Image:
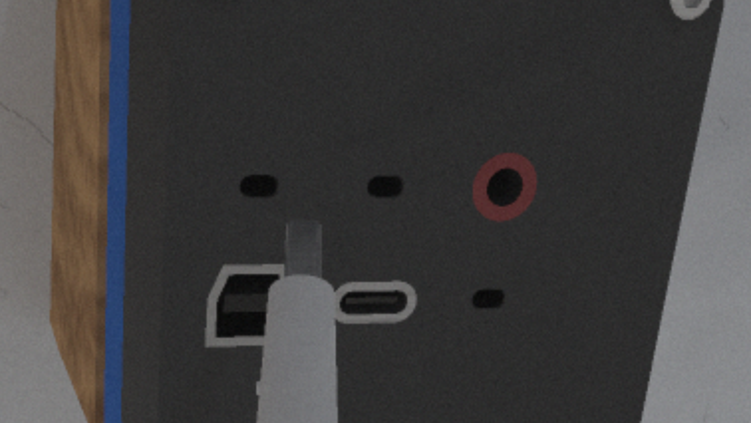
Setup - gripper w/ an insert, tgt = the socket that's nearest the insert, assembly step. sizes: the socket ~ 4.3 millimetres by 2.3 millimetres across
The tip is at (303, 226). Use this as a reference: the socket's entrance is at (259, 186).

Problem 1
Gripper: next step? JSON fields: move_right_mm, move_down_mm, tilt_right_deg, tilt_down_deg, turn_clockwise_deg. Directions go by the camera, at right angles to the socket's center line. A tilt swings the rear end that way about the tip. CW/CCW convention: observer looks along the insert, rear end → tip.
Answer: {"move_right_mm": -1.6, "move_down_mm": -0.8, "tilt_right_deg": 18, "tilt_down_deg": -10, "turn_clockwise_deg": 7}
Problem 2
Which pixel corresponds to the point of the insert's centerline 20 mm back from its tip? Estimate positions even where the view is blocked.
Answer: (300, 327)
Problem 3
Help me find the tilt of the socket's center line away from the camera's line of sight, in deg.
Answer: 23
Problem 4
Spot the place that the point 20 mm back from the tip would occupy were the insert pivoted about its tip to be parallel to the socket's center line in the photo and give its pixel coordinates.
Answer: (362, 291)
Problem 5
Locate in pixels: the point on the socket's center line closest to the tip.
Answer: (289, 220)
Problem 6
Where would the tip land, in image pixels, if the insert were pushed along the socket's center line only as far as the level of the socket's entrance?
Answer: (273, 192)
